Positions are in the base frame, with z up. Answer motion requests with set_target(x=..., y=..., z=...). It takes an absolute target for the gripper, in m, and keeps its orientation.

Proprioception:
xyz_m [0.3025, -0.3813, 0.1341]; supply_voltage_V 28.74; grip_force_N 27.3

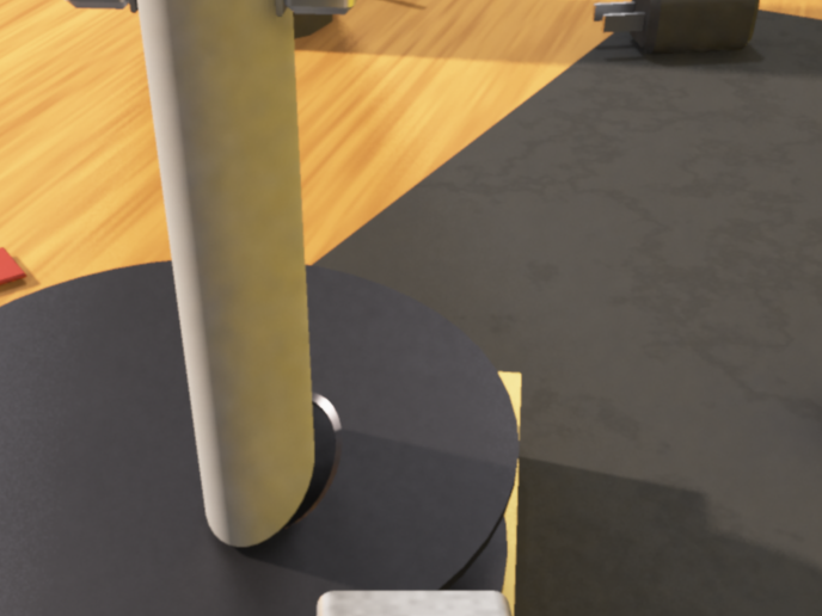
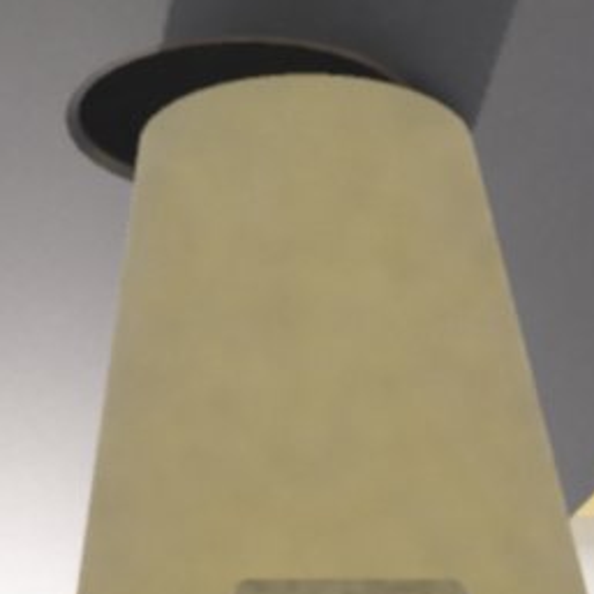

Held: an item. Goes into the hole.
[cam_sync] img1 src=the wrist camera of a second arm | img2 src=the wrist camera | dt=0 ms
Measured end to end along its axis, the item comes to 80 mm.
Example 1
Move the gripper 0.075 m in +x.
set_target(x=0.3775, y=-0.3813, z=0.1341)

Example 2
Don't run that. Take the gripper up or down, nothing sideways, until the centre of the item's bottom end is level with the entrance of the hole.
set_target(x=0.3025, y=-0.3813, z=0.1339)
